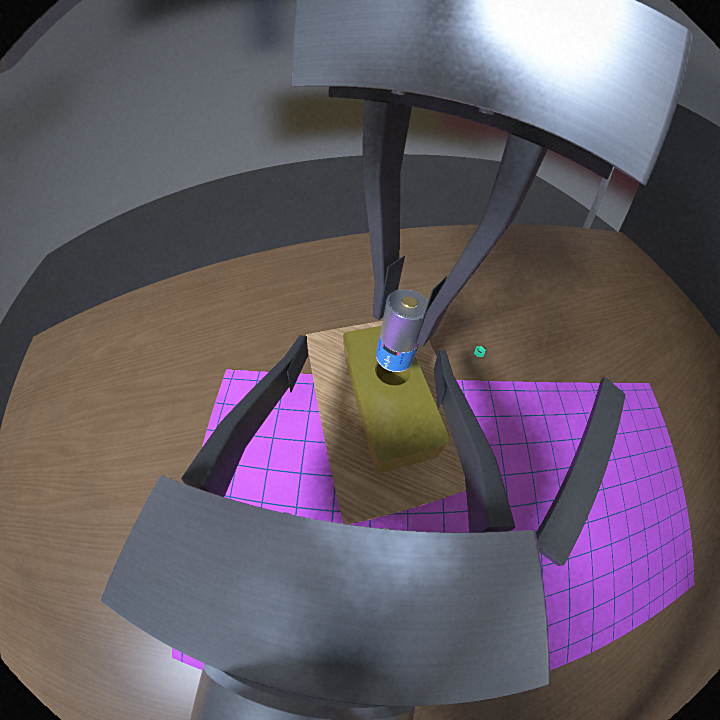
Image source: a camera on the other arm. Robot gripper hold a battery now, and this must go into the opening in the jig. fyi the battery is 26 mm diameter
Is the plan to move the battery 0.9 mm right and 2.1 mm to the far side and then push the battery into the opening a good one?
No. Tilt the battery's top 4 degrees left, pivoting on its leading end. Then make that move, and push it straight in.
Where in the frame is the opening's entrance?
(393, 369)
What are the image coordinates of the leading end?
(394, 356)
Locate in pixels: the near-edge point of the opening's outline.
(391, 384)
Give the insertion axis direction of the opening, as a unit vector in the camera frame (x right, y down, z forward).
[-0.01, 0.60, 0.80]
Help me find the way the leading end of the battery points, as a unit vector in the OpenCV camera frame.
[-0.09, 0.61, 0.79]
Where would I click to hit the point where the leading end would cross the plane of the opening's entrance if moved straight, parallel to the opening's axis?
(392, 371)
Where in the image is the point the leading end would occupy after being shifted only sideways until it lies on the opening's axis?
(396, 354)
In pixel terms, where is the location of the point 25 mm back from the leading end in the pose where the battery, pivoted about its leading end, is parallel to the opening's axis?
(398, 332)
